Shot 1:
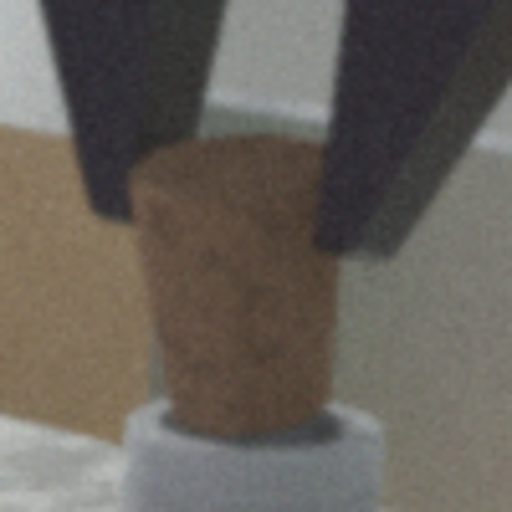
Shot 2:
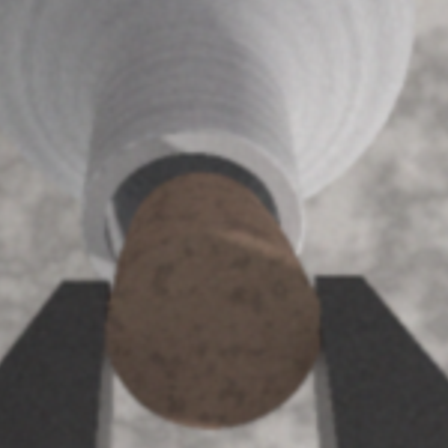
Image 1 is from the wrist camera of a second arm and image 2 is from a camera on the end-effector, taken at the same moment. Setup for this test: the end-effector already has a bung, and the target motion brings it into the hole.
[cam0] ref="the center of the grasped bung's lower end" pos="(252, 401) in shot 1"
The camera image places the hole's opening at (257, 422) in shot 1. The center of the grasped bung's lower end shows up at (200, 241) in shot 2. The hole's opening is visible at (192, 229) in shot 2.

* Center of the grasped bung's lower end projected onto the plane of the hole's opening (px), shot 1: (250, 420)
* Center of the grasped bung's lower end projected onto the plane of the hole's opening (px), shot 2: (200, 231)
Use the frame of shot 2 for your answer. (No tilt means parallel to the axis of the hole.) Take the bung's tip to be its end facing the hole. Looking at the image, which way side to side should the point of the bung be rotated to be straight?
Right
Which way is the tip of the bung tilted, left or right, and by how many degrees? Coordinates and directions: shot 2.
Left, 2.6 degrees
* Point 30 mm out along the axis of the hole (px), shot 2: (193, 410)
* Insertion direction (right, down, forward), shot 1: [-0.08, 0.99, 0.07]
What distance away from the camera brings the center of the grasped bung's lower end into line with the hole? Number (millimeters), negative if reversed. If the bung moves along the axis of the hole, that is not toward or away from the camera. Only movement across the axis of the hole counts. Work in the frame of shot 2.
0
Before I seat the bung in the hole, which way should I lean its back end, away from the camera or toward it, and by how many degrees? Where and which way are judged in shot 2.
Away from the camera, by 13.2 degrees.
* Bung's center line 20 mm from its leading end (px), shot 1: (236, 207)
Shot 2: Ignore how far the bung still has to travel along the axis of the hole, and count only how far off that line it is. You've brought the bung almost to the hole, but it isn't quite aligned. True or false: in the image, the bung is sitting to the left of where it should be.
False
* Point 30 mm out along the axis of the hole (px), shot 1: (280, 116)
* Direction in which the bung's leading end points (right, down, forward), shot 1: [0.03, 0.96, 0.27]
